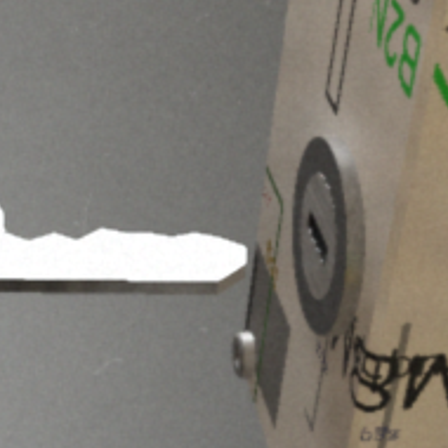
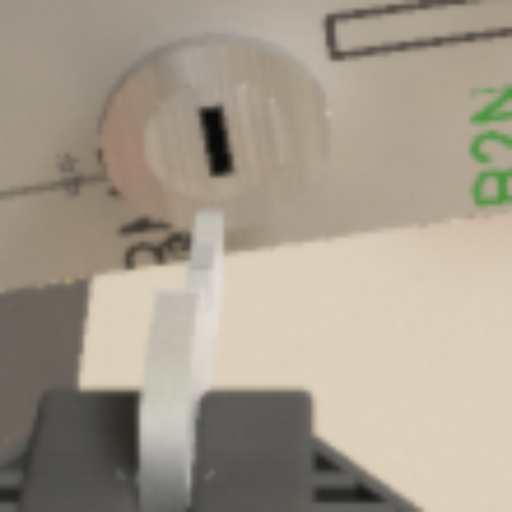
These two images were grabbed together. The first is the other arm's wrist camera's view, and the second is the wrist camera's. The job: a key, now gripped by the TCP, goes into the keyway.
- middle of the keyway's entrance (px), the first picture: [317, 236]
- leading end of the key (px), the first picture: [245, 262]
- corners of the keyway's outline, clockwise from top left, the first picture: [310, 207], [328, 248], [325, 266], [307, 225]
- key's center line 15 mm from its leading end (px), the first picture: [110, 261]
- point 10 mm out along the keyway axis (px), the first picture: [232, 238]
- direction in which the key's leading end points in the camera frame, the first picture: [1.00, 0.01, 0.02]
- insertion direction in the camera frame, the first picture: [0.98, -0.03, 0.22]
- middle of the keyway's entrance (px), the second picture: [216, 141]
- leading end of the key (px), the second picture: [212, 222]
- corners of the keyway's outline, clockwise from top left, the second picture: [197, 108], [222, 104], [235, 173], [210, 177]
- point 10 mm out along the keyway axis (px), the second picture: [222, 203]
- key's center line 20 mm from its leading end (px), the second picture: [198, 335]
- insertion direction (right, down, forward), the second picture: [-0.11, -0.73, 0.68]
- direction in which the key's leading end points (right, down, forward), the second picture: [0.00, -0.60, 0.80]
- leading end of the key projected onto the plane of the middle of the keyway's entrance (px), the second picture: [207, 166]
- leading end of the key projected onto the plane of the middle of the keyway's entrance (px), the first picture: [322, 261]

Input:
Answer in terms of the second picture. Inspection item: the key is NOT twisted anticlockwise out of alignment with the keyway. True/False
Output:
True

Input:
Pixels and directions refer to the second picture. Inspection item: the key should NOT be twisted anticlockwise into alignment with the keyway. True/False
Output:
False

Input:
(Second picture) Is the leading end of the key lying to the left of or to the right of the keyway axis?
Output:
left

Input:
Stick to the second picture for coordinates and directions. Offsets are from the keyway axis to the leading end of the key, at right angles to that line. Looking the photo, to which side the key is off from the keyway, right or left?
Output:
Left

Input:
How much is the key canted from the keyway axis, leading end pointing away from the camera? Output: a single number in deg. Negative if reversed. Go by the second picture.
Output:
10.4

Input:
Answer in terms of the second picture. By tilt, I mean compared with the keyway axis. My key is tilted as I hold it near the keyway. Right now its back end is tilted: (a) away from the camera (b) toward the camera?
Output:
b

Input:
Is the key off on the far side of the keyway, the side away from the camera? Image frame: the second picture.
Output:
Yes

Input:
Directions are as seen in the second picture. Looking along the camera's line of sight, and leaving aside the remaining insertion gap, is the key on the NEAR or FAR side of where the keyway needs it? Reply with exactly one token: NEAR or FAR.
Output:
FAR
